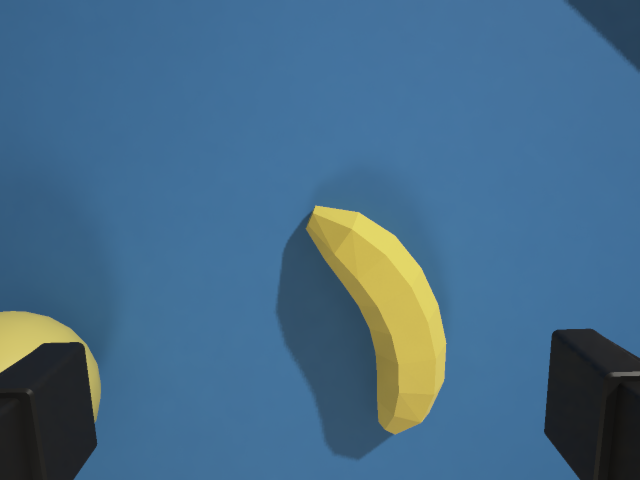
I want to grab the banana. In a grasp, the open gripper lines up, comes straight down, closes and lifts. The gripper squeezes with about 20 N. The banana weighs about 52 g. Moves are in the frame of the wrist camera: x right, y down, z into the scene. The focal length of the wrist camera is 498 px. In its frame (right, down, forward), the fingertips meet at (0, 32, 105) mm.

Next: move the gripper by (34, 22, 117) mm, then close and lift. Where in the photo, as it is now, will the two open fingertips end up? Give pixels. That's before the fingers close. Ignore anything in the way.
(289, 363) and (504, 357)

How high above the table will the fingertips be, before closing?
10 mm

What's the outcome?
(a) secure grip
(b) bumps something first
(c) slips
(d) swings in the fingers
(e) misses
a
